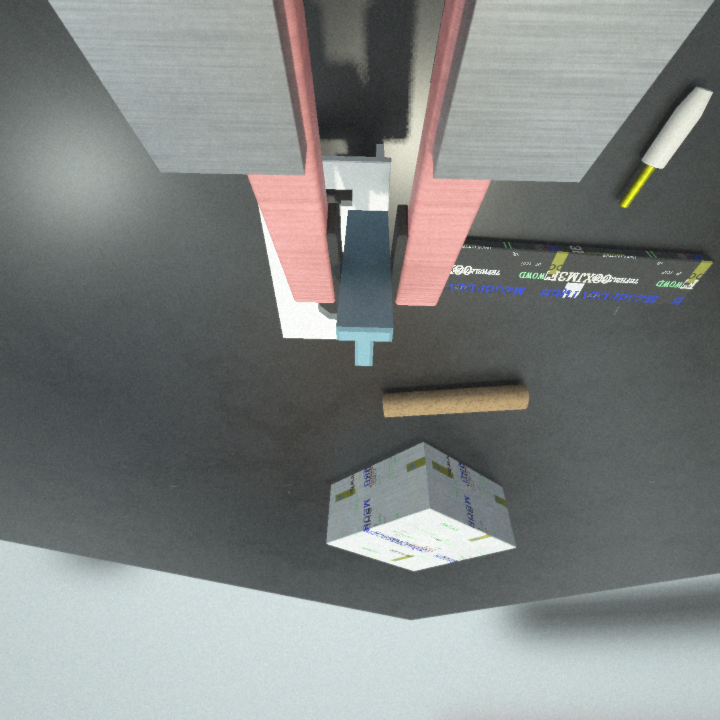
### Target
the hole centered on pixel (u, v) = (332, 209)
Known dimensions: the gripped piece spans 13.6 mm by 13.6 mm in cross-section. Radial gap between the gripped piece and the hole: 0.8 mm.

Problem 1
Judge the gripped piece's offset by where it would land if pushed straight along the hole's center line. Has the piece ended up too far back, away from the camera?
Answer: No
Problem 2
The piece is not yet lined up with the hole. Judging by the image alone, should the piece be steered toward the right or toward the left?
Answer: Toward the left
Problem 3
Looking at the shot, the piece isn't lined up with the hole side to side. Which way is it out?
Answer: Right
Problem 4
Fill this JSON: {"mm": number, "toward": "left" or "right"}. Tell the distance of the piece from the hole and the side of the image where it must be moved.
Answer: {"mm": 13.4, "toward": "left"}
